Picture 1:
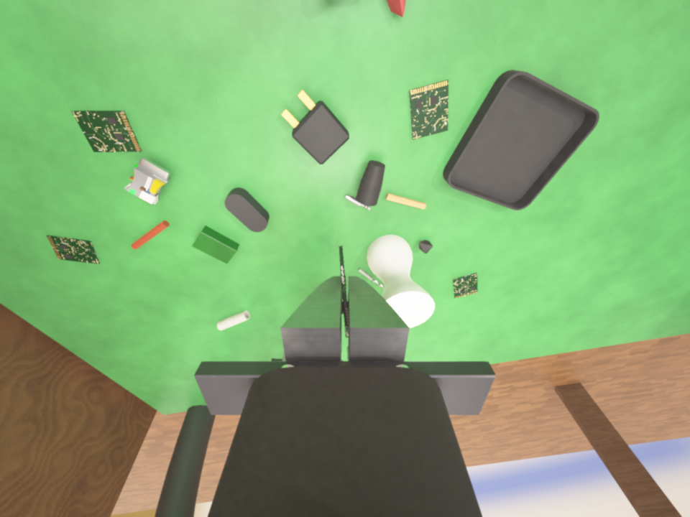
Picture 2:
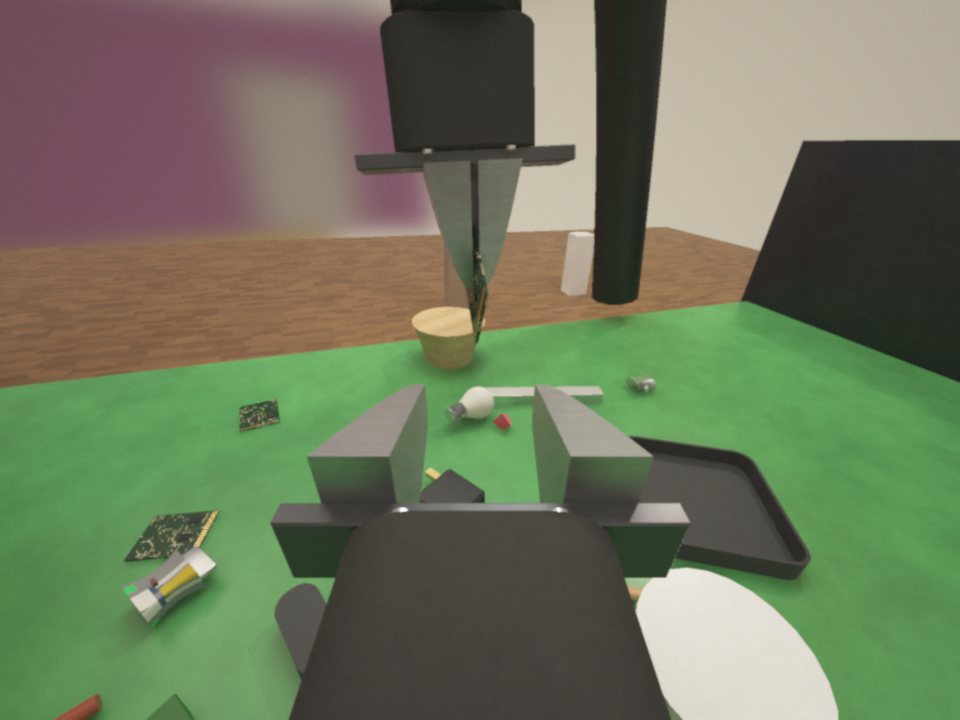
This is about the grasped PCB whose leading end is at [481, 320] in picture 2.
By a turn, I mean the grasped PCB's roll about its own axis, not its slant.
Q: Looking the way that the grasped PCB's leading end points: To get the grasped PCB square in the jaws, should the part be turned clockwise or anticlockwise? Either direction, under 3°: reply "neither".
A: Clockwise
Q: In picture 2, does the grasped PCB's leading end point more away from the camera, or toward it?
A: Toward
